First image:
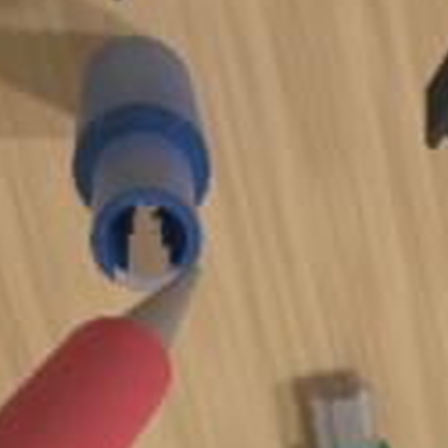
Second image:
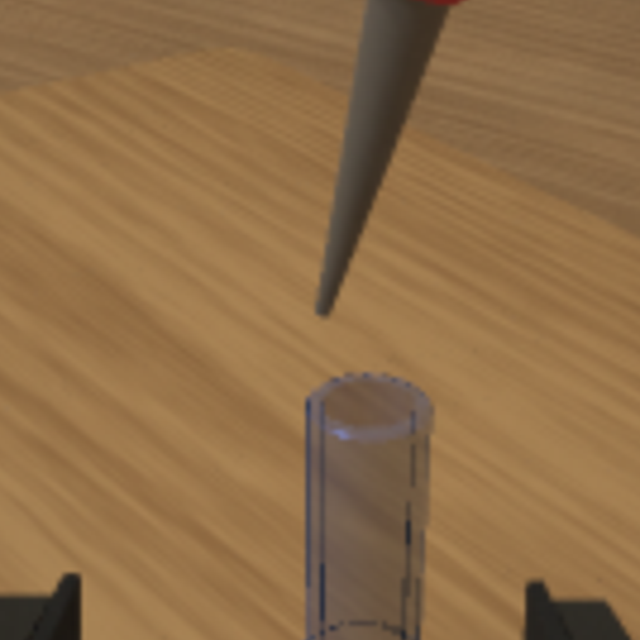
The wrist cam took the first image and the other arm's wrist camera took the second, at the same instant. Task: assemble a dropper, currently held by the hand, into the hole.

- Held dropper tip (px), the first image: [195, 271]
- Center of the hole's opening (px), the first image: [146, 241]
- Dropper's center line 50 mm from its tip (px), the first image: [66, 429]
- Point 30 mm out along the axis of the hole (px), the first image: [151, 318]
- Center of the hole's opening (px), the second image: [369, 403]
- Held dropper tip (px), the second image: [322, 313]
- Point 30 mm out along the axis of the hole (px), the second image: [376, 135]
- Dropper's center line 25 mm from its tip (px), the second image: [387, 75]
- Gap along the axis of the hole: 0.0116 m
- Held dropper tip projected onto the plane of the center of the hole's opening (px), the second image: [321, 412]
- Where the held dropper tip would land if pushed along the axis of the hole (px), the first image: [191, 244]
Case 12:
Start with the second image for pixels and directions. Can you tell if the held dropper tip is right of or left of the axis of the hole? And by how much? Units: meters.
Left, 0.0050 m
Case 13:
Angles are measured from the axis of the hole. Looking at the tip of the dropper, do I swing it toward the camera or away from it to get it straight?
Away
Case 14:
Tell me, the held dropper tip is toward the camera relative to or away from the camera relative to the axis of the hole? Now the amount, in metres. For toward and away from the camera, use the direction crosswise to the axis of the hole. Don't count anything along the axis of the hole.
Toward, 0.0019 m
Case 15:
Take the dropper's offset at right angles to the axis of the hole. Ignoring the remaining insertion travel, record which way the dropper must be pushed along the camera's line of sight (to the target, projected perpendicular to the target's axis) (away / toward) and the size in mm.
Away, 1.9 mm
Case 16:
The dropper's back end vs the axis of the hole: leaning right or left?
Right
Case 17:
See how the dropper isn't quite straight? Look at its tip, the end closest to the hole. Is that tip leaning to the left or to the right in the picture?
Left
